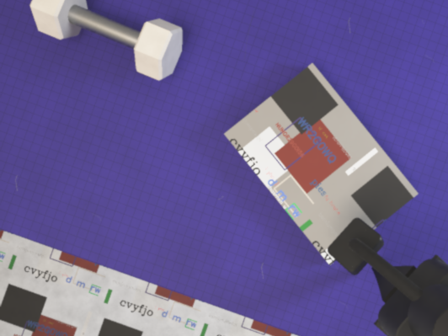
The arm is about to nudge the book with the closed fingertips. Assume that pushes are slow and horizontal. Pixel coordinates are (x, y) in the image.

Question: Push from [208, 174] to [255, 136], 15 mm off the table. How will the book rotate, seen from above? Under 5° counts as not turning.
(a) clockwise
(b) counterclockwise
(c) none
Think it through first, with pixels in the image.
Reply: In the image, it goes mostly right.
The center of mass is at [320, 164].
The push's line passes above the center of mass.
Pushing right, above the center of mass, turns it clockwise.
Answer: a
